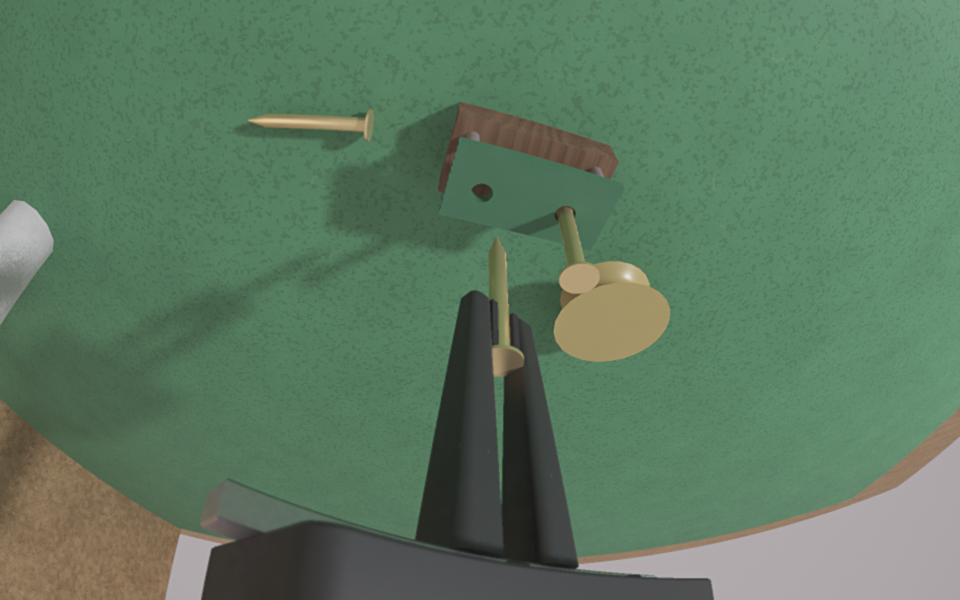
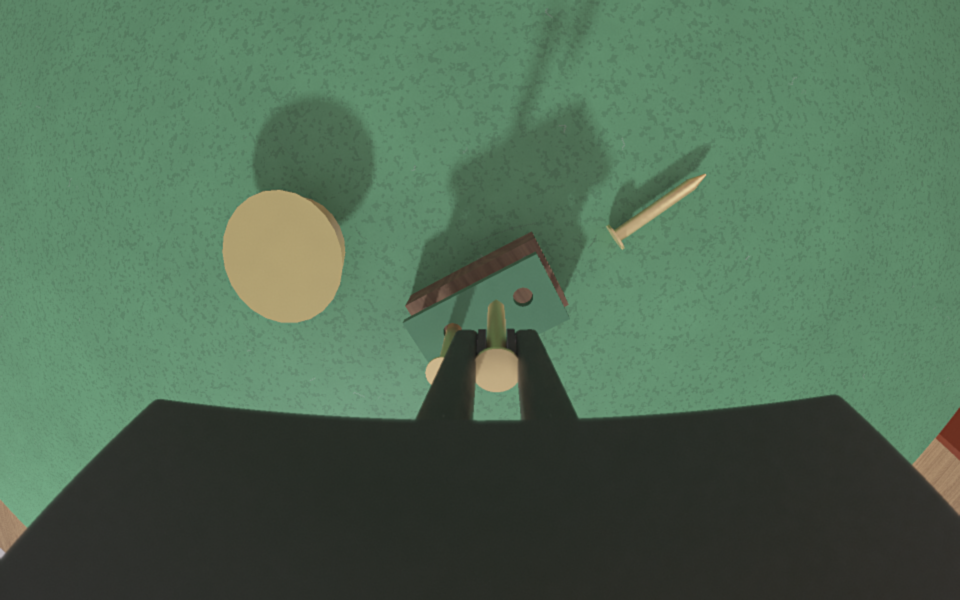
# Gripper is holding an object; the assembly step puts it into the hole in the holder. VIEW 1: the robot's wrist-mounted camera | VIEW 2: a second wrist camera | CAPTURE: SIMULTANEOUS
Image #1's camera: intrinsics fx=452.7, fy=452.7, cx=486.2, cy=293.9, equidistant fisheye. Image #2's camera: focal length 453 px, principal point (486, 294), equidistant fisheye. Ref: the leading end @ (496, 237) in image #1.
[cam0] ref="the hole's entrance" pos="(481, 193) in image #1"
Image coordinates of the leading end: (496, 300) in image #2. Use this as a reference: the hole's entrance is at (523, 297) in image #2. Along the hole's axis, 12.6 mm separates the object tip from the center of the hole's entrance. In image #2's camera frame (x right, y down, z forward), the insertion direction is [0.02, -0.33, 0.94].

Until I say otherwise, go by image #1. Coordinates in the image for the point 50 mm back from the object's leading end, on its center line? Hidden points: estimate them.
(499, 358)
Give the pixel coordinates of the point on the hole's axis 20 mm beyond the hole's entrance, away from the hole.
(481, 227)
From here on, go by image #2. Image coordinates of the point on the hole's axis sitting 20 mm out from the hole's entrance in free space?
(526, 317)
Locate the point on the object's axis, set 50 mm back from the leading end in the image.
(496, 368)
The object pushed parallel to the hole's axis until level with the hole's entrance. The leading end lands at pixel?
(496, 288)
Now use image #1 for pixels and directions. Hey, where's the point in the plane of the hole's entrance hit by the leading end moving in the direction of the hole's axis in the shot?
(495, 216)
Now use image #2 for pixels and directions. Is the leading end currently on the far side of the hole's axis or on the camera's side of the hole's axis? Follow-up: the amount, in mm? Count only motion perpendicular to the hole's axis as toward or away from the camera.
camera's side, 4.4 mm
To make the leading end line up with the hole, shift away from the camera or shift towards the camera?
away
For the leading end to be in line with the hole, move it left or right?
right
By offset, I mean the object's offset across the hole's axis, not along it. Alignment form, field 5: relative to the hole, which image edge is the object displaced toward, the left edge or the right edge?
Left edge
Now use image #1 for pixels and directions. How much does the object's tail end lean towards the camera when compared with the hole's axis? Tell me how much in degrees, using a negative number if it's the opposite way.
0
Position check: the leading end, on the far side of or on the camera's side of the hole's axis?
far side
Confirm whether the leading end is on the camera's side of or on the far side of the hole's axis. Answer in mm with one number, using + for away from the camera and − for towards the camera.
9.7
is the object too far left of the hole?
no
